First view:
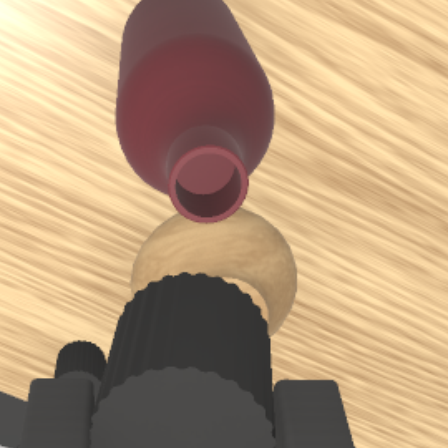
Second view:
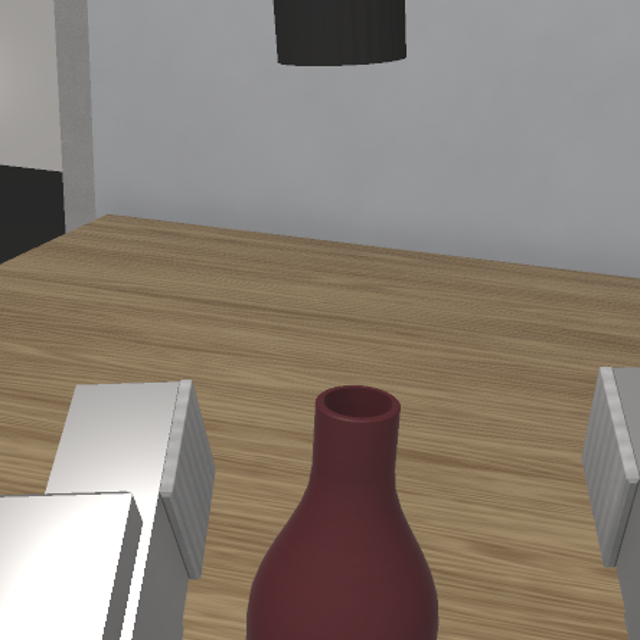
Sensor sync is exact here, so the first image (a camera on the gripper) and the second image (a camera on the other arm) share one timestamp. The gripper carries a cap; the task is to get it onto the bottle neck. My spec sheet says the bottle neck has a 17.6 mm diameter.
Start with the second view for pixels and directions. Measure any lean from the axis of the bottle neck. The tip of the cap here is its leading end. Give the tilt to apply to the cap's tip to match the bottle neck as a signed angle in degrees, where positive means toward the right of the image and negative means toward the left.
-6°

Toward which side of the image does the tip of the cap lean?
Right

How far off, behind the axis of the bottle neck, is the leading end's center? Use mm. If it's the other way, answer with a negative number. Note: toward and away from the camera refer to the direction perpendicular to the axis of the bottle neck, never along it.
-1.4

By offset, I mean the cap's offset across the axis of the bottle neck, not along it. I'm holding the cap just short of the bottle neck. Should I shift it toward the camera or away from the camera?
I should shift it away from the camera.
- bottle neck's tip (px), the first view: (208, 186)
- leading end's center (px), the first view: (192, 342)
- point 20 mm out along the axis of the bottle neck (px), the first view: (215, 221)
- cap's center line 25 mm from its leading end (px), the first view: (181, 444)
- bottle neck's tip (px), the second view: (358, 402)
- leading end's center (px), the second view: (342, 59)
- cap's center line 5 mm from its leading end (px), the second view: (340, 30)
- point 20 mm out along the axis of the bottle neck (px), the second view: (364, 310)
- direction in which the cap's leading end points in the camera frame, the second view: [0.03, 0.93, 0.38]
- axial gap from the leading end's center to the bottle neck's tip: 67.5 mm
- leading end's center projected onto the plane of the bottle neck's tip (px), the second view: (323, 402)
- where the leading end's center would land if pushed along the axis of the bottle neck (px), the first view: (175, 183)

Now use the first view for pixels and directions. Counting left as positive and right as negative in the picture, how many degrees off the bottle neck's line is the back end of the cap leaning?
6°

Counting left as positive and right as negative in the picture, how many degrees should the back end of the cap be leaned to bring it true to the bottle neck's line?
-6°

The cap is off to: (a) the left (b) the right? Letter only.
a
